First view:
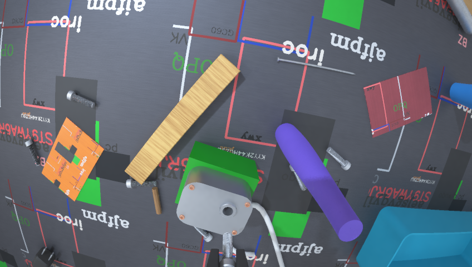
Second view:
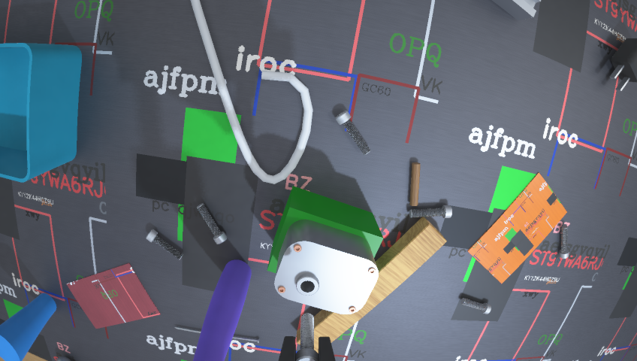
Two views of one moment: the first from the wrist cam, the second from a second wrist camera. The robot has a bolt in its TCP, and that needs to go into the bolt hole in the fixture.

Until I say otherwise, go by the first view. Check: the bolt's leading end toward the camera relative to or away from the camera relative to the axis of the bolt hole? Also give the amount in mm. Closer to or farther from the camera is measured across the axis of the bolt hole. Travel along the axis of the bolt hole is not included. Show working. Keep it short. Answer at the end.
The first view: tip at [227, 235], bolt hole at [227, 211]
The second view: tip at [307, 317], bolt hole at [307, 286]
Let g be the gap along the axis, d the offset away from the first view's camera, and s the offset to the right in the first view
s ≈ 0.0 mm
In the first view it looks 15.7 mm out along the axis: 0.55 g + 0.83 d = 15.7
In the second view it looks 14.7 mm out along the axis: 0.55 g - 0.83 d = 14.7
Solving: g = 27.6 mm, d = 0.6 mm
Answer: away, 0.6 mm
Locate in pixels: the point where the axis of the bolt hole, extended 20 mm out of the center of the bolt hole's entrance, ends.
[227, 228]
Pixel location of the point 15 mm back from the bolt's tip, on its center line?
[227, 251]
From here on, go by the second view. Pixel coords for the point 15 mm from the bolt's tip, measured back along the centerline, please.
[307, 339]
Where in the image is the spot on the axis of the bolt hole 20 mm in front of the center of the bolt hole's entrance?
[307, 309]
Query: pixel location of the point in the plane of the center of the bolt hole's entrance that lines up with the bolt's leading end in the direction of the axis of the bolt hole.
[307, 285]
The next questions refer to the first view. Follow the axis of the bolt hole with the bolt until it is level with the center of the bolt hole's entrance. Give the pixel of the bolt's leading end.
[227, 212]
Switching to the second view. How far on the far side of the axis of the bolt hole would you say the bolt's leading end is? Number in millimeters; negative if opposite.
-0.6
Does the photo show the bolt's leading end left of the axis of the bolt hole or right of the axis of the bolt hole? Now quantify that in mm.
0.0 mm
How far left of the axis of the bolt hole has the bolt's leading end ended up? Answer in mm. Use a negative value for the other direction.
0.0
